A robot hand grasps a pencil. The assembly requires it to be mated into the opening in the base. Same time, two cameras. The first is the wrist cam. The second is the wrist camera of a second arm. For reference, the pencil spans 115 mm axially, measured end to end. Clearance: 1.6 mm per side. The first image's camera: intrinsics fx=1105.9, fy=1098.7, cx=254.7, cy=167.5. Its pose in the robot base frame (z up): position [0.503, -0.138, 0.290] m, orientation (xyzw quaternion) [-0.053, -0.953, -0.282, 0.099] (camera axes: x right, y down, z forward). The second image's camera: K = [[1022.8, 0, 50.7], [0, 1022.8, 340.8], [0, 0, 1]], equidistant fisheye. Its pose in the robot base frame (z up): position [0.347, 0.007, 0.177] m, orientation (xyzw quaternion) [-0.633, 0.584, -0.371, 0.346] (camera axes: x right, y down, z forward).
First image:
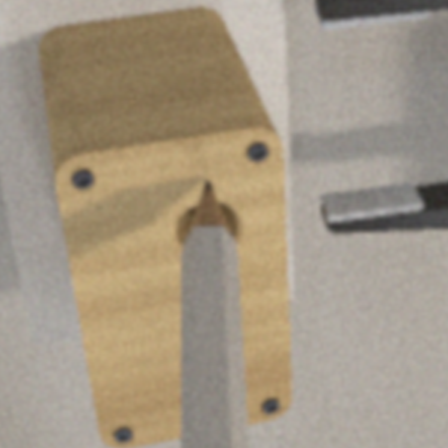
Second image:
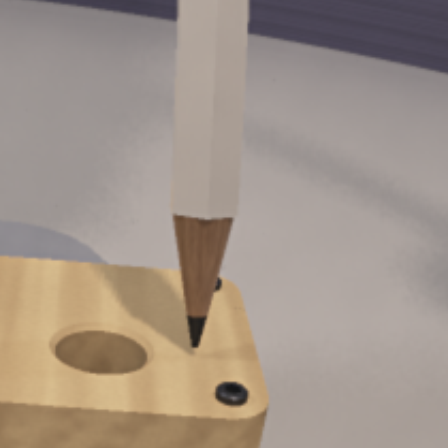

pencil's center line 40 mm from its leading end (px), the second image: [210, 71]
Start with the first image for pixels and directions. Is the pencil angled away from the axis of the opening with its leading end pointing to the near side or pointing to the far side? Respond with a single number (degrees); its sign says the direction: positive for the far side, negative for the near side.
-1
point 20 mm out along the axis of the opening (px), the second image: [114, 221]
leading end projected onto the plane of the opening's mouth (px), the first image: [206, 177]
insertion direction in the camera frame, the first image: [-0.22, -0.53, 0.82]
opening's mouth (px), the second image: [101, 347]
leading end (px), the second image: [195, 346]
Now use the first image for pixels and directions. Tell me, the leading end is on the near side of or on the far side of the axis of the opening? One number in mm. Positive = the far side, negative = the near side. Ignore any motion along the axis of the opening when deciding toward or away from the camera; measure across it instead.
-13
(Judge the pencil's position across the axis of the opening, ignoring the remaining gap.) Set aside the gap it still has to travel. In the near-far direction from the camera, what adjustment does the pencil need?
Move it farther from the camera.
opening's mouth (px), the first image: [208, 230]
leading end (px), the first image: [207, 181]
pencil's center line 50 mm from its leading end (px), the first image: [212, 361]
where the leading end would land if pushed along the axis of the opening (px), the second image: [193, 356]
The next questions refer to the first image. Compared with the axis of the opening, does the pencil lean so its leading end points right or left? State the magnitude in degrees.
right, 10°
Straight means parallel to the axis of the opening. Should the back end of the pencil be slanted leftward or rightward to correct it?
It should be slanted rightward.
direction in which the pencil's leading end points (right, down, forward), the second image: [-0.02, 0.94, 0.33]
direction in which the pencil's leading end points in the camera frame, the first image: [-0.05, -0.59, 0.81]
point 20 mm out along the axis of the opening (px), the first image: [227, 289]
